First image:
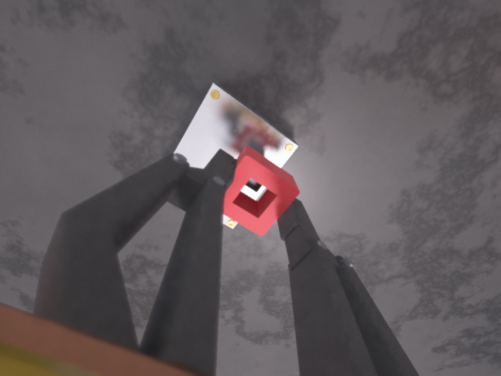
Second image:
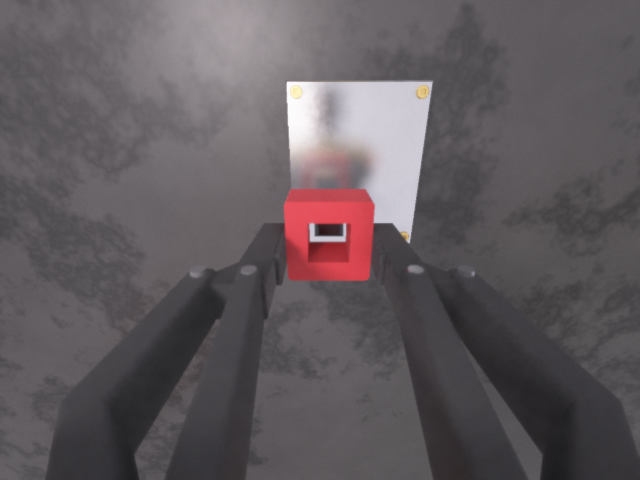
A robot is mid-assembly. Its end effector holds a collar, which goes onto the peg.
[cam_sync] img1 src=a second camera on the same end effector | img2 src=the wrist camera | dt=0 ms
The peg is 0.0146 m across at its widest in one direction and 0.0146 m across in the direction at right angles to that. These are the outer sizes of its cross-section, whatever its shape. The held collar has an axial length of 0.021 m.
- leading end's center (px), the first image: (254, 183)
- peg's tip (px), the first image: (254, 179)
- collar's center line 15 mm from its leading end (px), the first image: (254, 194)
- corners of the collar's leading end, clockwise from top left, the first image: (246, 144), (294, 176), (260, 217), (214, 190)
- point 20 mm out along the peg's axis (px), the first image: (254, 193)
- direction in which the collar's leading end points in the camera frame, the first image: [0.00, -0.42, 0.91]
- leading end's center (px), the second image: (327, 225)
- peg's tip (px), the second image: (329, 224)
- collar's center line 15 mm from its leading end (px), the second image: (328, 237)
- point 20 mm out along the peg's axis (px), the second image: (330, 241)
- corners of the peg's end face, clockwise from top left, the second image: (318, 213), (340, 213), (339, 234), (318, 234)
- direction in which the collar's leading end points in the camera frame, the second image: [0.00, -0.42, 0.91]
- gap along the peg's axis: 3.6 mm
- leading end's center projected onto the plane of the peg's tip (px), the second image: (327, 222)
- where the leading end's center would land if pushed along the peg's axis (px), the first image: (254, 181)

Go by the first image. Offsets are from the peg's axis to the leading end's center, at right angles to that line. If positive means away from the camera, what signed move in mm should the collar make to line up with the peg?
-1.2 mm
